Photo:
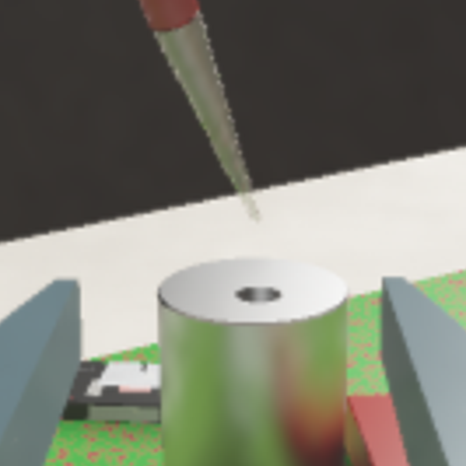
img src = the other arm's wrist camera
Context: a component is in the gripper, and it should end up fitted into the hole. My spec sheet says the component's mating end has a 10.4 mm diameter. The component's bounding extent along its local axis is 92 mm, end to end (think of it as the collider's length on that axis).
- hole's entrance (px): [258, 294]
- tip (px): [256, 219]
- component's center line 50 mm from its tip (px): [174, 16]
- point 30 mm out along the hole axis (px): [258, 168]
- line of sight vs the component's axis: 65°
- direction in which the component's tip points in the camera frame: [0.34, 0.80, 0.49]
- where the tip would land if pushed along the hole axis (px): [256, 291]
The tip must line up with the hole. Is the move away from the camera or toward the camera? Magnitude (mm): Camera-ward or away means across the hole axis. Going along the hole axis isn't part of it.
Can't tell exactly from this view: probably between 4.0 mm toward and 6.0 mm away. I'd look again from closer, or from another side.
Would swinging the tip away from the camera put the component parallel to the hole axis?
no
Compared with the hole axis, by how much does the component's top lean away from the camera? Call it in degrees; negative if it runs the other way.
-9
